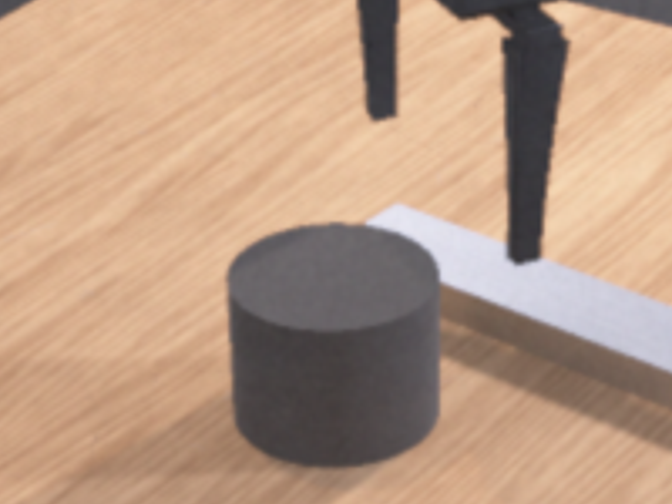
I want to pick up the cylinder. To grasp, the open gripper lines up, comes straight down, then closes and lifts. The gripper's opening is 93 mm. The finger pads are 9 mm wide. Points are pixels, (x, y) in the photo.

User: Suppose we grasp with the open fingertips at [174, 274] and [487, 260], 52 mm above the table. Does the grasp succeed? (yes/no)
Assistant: no
